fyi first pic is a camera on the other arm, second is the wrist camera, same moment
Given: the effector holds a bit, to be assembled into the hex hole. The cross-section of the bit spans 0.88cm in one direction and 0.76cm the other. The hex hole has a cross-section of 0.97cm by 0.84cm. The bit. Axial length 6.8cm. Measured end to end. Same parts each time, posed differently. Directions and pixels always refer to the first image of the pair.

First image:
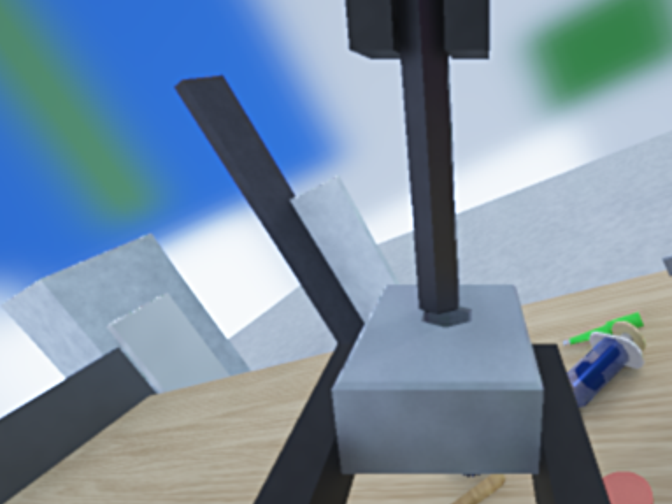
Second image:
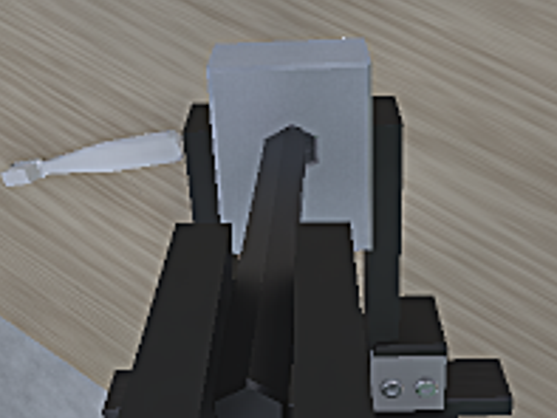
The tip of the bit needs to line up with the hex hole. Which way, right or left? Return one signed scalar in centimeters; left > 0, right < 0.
-0.1

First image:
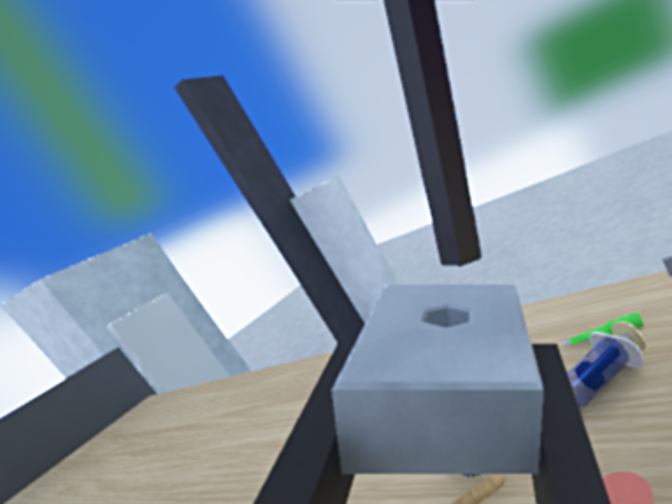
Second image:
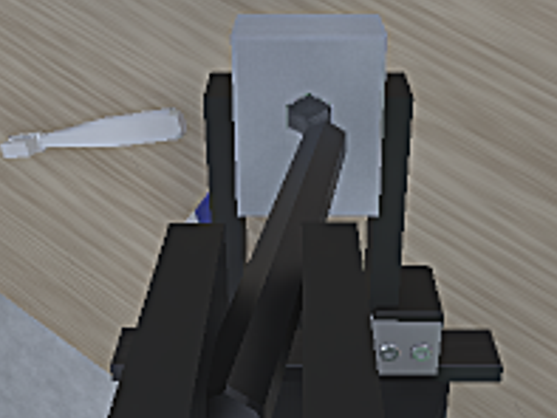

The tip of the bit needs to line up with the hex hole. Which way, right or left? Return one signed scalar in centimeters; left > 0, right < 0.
0.3

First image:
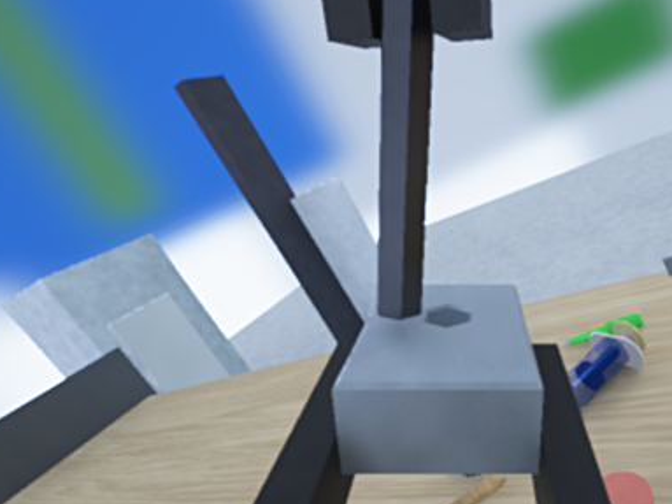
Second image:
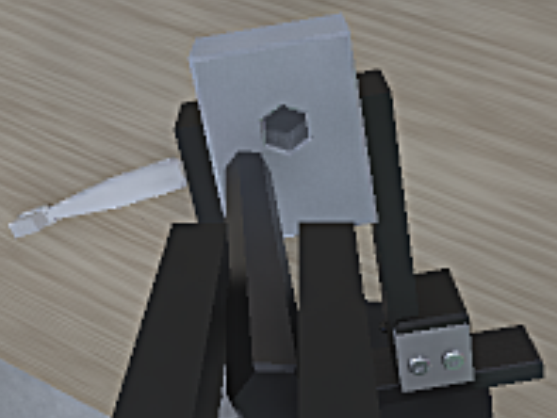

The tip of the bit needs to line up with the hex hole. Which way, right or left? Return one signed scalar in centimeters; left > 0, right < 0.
-0.9
